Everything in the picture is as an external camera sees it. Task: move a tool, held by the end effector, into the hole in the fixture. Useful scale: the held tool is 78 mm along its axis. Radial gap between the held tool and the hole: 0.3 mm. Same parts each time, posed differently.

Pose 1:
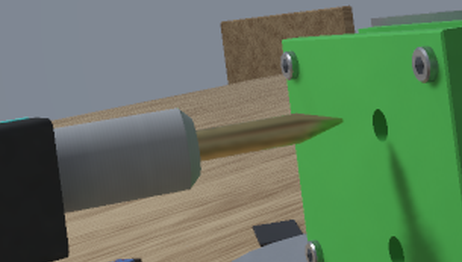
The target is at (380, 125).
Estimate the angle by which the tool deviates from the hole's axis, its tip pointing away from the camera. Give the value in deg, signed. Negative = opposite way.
-9

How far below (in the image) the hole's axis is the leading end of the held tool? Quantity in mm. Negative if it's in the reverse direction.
-2.2
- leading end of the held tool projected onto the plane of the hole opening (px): (378, 113)
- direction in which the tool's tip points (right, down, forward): [0.94, -0.14, 0.32]
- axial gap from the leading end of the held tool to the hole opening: 7.2 mm

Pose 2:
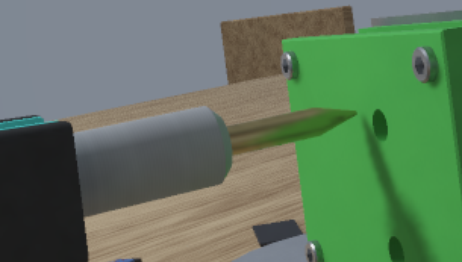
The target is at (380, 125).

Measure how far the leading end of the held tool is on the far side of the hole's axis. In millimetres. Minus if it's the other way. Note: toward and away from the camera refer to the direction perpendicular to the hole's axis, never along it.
7.2

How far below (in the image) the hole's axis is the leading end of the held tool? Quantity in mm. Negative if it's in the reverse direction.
-3.1

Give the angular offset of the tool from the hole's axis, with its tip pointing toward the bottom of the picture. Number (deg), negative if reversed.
-2
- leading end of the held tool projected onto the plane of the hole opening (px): (361, 111)
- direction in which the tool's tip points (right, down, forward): [0.87, -0.16, 0.46]
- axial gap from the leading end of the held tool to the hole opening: 1.0 mm

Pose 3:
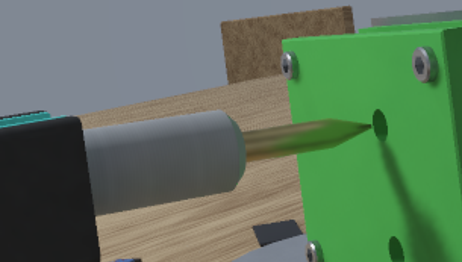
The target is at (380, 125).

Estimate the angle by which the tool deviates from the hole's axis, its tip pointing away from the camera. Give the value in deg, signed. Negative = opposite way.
2

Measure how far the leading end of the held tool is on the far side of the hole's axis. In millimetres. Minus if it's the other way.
2.1

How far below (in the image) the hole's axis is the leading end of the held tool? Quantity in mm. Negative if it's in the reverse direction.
-0.2

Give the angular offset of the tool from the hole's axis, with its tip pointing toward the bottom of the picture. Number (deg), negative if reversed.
1
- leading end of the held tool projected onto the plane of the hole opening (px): (375, 125)
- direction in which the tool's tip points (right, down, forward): [0.86, -0.10, 0.50]
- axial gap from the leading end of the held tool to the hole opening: 0.9 mm

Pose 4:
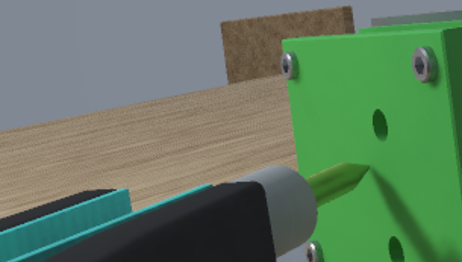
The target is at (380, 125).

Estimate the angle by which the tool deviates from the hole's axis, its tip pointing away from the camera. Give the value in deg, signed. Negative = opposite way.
33

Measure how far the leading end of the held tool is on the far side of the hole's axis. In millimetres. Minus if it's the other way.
7.8

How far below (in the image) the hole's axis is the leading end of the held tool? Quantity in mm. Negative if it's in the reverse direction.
7.0

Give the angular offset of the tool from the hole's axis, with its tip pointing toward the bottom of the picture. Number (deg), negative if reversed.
-7
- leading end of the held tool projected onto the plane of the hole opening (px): (369, 166)
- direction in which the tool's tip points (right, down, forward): [0.47, -0.11, 0.88]
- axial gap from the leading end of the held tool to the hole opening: 0.4 mm

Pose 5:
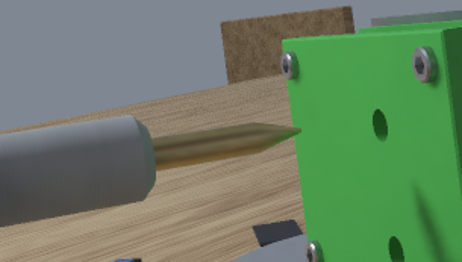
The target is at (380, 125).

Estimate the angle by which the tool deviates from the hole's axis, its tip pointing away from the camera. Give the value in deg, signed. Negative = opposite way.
-2

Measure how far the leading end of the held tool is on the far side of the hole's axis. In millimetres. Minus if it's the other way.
-3.6

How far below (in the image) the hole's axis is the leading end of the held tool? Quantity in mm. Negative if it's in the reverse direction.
-1.7

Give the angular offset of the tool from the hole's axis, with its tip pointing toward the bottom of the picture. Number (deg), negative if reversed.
1
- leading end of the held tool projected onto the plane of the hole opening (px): (386, 114)
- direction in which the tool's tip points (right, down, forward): [0.90, -0.11, 0.43]
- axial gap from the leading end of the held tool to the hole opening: 16.8 mm

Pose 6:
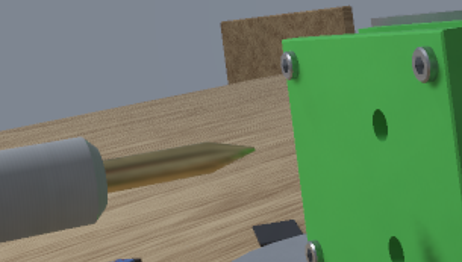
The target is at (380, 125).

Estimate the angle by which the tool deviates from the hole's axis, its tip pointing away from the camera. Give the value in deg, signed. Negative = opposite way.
0

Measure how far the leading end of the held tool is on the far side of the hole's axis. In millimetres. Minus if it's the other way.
0.0

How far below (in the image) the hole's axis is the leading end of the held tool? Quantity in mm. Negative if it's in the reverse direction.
0.0

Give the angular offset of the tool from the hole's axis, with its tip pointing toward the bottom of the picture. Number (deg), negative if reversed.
0
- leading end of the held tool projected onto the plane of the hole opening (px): (380, 125)
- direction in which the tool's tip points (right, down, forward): [0.88, -0.12, 0.46]
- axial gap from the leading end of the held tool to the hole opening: 24.5 mm
